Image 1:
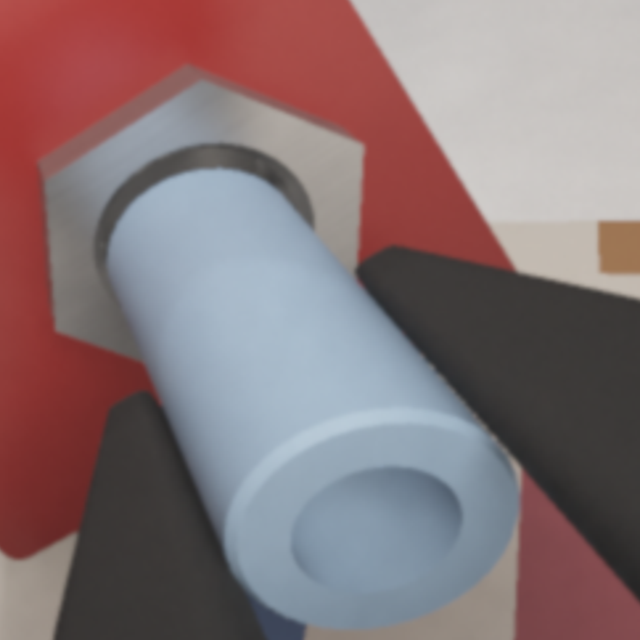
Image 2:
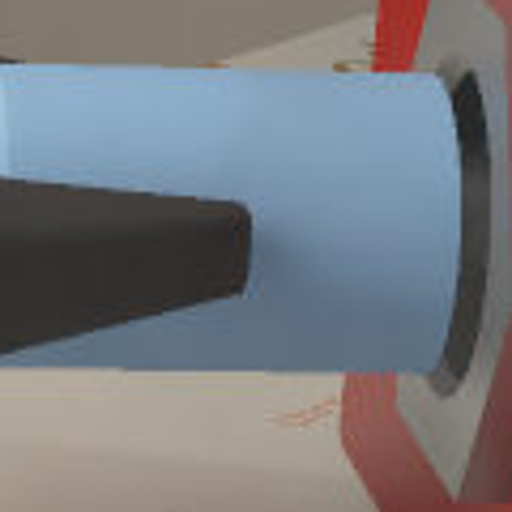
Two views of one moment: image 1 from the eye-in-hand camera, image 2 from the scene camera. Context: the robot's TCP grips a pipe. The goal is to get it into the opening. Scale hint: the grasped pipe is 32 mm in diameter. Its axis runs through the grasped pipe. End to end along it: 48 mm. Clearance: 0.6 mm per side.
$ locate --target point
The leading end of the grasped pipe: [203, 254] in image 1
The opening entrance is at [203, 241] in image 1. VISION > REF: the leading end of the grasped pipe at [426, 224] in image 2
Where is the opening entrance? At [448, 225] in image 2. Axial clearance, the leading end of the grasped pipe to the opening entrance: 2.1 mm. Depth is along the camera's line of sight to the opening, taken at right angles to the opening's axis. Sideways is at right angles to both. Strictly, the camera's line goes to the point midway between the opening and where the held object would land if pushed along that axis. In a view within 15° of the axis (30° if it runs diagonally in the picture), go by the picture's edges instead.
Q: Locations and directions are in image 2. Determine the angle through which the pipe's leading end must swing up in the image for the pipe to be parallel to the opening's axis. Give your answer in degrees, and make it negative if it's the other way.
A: 0
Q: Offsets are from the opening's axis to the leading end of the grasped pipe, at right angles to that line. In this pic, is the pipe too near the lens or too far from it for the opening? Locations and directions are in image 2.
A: Too far
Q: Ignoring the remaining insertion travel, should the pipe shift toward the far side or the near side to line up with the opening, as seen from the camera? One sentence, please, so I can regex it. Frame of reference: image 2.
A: It should shift toward the near side.
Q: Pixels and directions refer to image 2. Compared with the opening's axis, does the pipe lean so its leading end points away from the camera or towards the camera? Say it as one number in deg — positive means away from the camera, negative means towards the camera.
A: 0
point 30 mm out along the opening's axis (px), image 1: [292, 379]
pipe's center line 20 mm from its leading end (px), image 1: [258, 342]
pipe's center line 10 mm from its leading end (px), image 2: [334, 222]
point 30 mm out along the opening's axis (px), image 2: [171, 218]
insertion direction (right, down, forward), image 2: [0.99, 0.01, 0.17]
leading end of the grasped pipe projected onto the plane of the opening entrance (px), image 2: [446, 225]
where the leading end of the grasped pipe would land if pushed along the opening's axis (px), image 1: [198, 246]
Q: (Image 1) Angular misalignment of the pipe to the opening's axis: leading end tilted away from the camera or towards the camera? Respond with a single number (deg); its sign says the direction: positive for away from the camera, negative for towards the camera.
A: 0
